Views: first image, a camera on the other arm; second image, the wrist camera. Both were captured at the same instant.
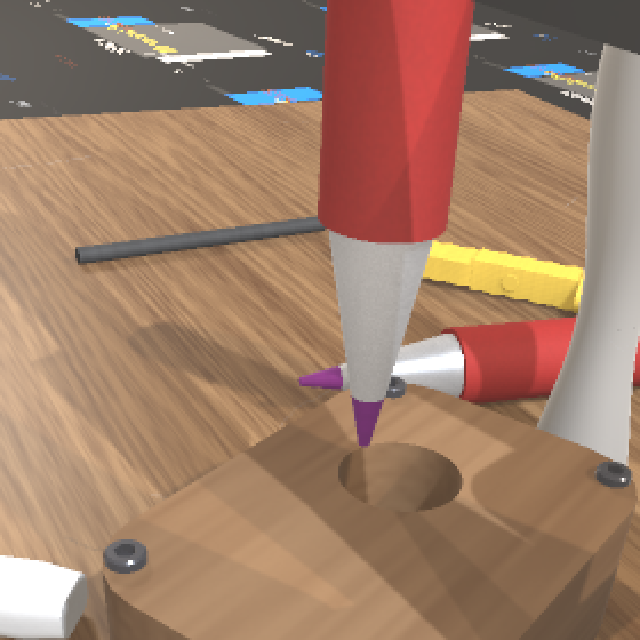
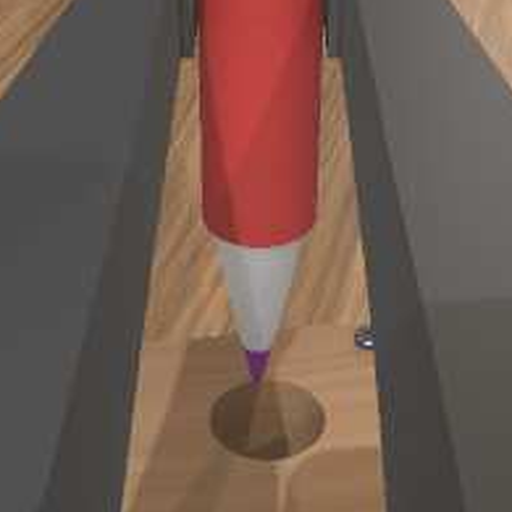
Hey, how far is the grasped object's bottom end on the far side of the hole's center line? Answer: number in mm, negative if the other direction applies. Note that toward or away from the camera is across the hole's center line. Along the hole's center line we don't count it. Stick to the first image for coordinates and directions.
2.6
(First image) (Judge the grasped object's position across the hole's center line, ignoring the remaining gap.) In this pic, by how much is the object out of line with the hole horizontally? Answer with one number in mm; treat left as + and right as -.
+5.5 mm
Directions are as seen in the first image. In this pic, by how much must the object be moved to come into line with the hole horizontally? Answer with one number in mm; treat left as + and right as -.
-5.5 mm
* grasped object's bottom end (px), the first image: x=364, y=443
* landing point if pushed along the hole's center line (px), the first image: x=362, y=461
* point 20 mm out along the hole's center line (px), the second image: x=269, y=321
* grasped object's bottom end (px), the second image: x=256, y=378
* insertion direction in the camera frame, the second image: [0.03, 0.91, 0.42]
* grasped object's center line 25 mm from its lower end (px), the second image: x=258, y=252
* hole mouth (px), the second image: x=267, y=418
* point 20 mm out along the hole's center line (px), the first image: x=414, y=345
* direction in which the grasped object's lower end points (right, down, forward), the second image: [0.03, 0.91, 0.42]
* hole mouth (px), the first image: x=400, y=475
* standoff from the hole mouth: 3.0 mm
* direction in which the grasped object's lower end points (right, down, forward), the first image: [-0.08, 0.79, 0.60]
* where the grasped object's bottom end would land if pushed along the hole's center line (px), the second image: x=256, y=392
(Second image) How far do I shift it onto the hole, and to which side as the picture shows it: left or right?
1.7 mm to the right
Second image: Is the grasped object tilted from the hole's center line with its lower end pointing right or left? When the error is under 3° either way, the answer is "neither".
neither
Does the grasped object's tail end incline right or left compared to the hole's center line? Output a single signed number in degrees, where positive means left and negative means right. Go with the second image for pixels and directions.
0
